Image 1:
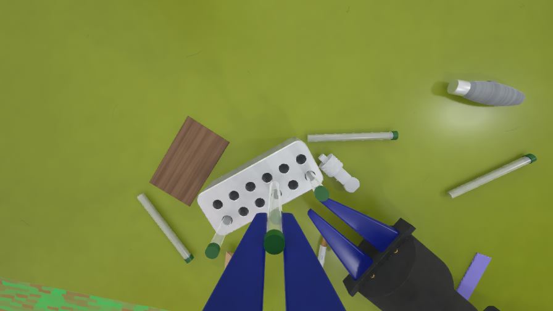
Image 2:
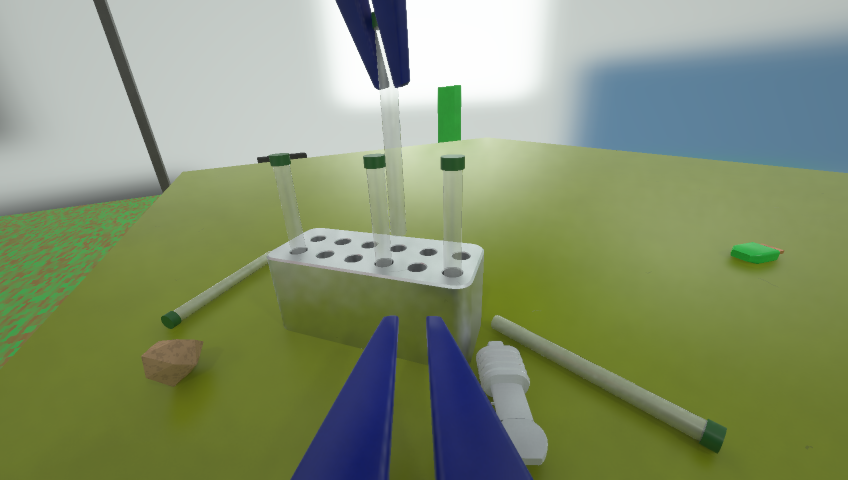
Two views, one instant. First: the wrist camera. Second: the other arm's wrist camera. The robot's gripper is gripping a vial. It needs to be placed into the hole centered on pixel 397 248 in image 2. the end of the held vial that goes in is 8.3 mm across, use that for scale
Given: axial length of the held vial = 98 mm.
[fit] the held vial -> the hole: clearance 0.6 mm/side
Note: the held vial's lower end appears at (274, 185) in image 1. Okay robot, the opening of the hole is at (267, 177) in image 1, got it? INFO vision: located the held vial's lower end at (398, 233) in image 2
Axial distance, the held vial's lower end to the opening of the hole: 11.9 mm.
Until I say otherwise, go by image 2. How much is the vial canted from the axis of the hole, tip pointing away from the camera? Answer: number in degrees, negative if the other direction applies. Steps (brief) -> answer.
If it were straight, the vial would be seen about 68° from end-on
It's seen about 68° from end-on
Its back end leans 68 - 68 = 0°
=> 0

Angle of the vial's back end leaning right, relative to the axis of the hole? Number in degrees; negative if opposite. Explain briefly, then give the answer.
Tip at (398, 233)
50 mm back along its center line: (391, 135)
If it were straight, that would be at (391, 135)
The difference has a component of 0.0 px left
At about 2.13 px/mm, that's 0.0 / 2.13 = 0.0 mm
Its back end leans asin(0.0 / 50) = 0° that way
=> 0

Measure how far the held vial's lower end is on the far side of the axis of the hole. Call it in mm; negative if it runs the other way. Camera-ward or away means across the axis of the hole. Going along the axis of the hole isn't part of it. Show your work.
Image 2: tip at (398, 233), hole at (397, 248)
Image 1: tip at (274, 185), hole at (267, 177)
Let g be the gap along the axis, d the offset away from image 2's camera, and s the offset to the right in image 2
s ≈ 1.1 mm
In image 2 it looks 7.5 mm out along the axis: 0.91 g + 0.42 d = 7.5
In image 1 it looks 7.4 mm across the axis (right is positive): -0.88 d + 0.48 s = 7.4
Solving: g = 11.8 mm, d = -7.8 mm
=> -7.8
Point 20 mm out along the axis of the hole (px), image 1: (266, 183)
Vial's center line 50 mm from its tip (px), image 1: (274, 206)
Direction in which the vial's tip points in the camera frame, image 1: [0.00, -0.15, 0.99]
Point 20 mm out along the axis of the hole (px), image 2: (395, 214)
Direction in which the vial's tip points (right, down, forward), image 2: [0.05, 0.92, 0.39]
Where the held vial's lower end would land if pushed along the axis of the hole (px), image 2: (400, 253)
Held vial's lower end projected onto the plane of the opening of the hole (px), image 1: (274, 181)
